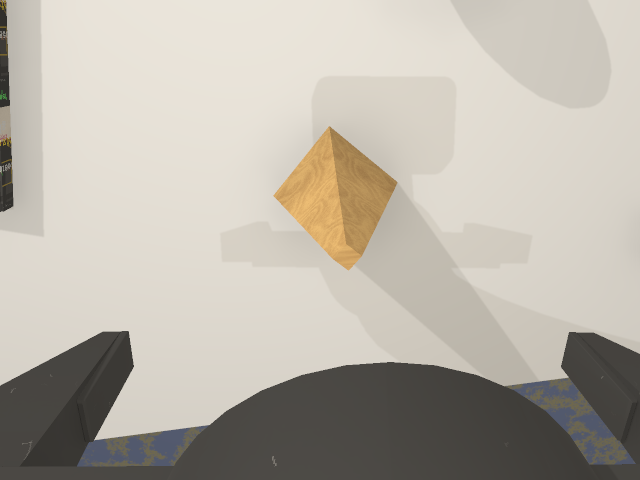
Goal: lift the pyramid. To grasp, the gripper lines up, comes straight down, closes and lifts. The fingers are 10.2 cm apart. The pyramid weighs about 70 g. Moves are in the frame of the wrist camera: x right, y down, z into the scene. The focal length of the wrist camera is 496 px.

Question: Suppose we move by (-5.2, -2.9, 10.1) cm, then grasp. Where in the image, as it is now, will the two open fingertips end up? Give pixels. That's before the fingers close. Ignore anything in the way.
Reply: (101, 231) and (334, 232)

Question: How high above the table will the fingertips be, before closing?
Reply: 8.5 cm

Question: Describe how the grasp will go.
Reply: A finger hits the pyramid on the way in.

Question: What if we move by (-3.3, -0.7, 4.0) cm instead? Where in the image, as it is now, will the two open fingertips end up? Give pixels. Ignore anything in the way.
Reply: (75, 297) and (398, 298)

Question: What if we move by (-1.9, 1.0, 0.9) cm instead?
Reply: (71, 381) and (472, 381)
